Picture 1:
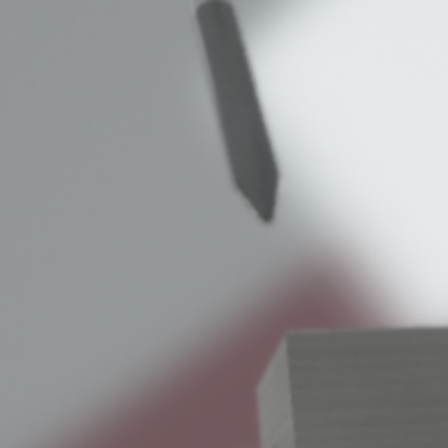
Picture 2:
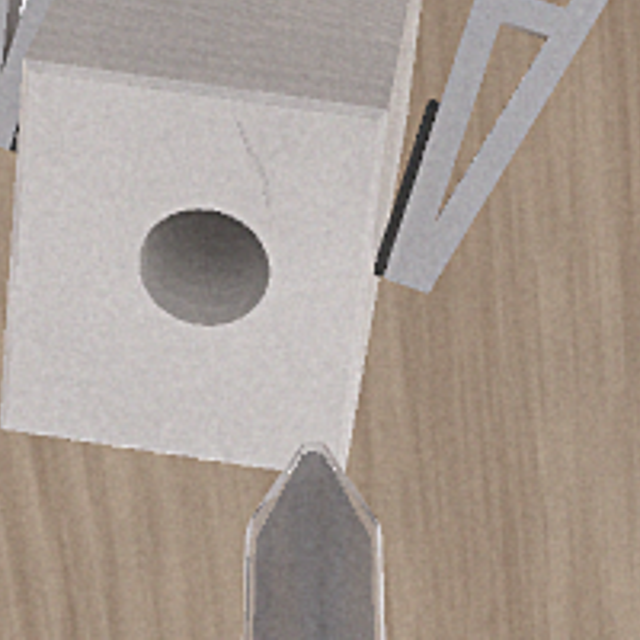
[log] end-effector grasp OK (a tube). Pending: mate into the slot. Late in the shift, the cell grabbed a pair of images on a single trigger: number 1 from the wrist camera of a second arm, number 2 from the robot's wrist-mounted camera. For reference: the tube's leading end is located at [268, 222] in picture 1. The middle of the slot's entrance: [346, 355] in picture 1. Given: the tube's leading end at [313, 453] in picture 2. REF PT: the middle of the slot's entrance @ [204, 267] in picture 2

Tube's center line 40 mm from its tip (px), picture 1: [219, 37]
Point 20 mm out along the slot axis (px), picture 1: [333, 238]
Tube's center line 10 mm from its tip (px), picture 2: [313, 565]
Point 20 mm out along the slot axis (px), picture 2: [159, 416]
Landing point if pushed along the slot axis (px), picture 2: [347, 280]
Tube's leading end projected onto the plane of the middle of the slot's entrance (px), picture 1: [280, 356]
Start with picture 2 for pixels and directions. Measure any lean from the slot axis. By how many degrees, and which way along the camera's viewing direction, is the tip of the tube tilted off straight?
8° toward the camera
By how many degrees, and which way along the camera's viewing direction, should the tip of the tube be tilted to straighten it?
8° away from the camera
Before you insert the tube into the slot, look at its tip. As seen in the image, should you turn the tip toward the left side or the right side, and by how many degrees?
The right side, 8 degrees
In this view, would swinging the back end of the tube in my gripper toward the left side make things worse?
No
